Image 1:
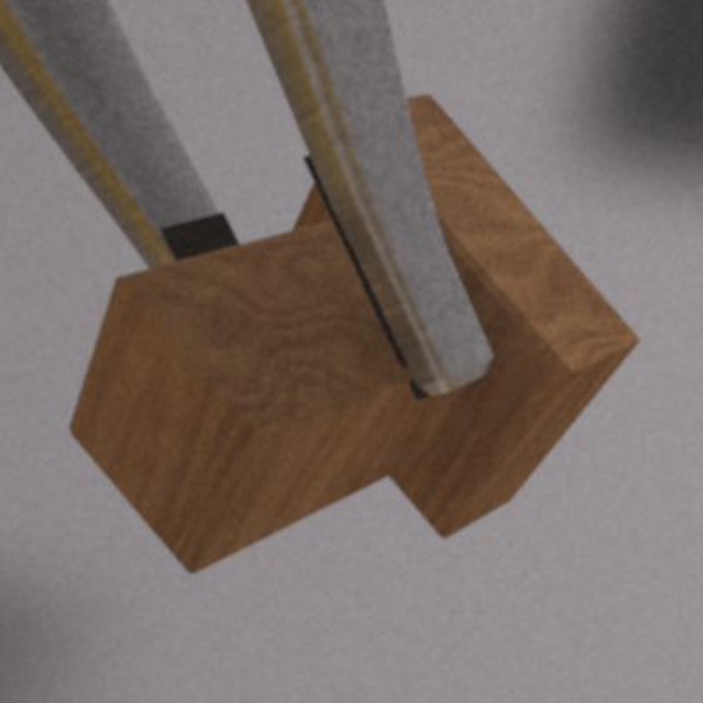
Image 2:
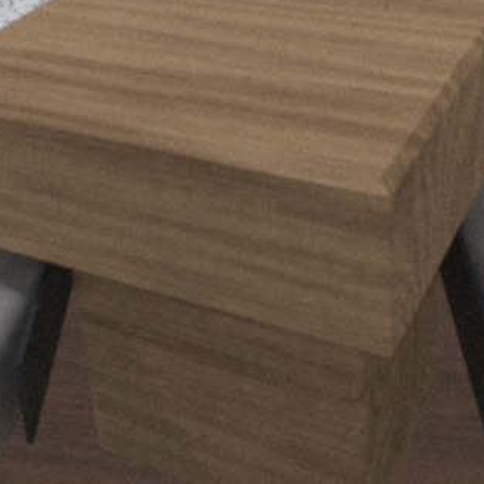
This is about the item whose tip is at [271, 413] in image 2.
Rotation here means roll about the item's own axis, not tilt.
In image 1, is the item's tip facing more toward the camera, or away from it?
Toward
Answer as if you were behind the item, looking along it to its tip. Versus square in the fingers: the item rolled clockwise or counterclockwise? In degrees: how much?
Clockwise, 27°
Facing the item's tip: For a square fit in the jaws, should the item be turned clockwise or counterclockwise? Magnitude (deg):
Clockwise, 27°
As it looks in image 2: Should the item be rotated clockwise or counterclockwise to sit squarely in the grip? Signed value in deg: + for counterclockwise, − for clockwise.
27
